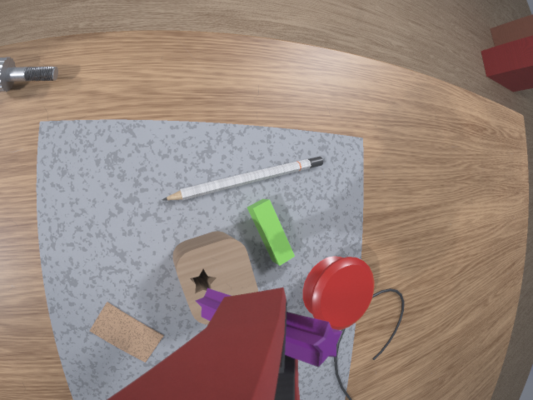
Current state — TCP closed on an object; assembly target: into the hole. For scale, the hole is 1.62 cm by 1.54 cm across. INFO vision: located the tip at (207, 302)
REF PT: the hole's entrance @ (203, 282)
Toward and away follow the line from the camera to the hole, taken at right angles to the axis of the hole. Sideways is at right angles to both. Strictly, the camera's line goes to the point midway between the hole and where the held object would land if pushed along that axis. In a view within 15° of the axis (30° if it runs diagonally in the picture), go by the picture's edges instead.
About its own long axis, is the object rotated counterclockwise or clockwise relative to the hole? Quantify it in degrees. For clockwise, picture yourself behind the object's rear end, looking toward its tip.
0°
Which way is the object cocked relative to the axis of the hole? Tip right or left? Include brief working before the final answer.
Tip at (207, 302)
50 mm back along its center line: (281, 330)
If it were straight, that would be at (237, 356)
The difference has a component of 51.8 px right
At about 2.97 px/mm, that's 51.8 / 2.97 = 17.4 mm
Its rear end leans asin(17.4 / 50) = 20° that way, so its tip points left
Answer: left
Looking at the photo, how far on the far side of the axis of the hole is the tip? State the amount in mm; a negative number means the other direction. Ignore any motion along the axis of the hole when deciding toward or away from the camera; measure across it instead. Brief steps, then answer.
Tip at (207, 302), hole at (203, 282)
Gap along the axis ≈ 34.1 mm
Pushed straight in, it lands at (197, 281)
Its miss has a component of 3.4 px towards the camera
Scale that way ≈ 1.61 px/mm
Offset = 3.4 / 1.61 = 2.1 mm
Answer: -2.1
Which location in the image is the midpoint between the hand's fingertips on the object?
(261, 321)
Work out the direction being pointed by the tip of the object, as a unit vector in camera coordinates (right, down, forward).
[-0.66, 0.08, 0.75]
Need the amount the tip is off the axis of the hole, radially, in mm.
3.8 mm
